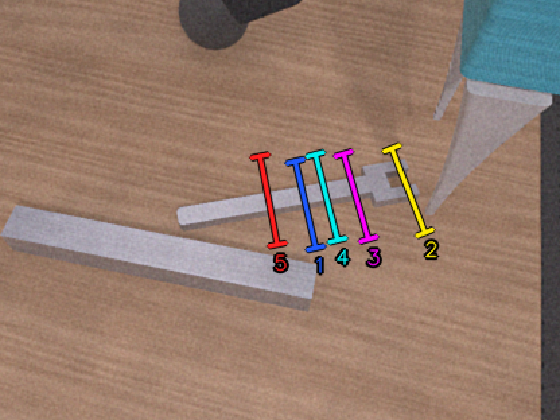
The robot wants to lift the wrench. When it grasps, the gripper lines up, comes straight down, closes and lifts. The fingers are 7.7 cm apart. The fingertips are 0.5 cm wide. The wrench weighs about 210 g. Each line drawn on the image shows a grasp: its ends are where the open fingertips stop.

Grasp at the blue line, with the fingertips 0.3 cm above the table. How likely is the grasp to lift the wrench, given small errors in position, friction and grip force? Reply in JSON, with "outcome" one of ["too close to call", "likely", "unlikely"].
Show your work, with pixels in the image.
Open fingertips: (295, 161) and (315, 248)
Way in: clear.
The fingers overlap it by 0.6 cm from their tips.
Width at the pads: 1.5 cm
Once gripped, the pads press on it head-on.
Weight: about 210 g
Center of mass: (308, 197), 0.3 cm horizontally from the middle of where it's gripped
The pads can hold that.
Answer: {"outcome": "likely"}
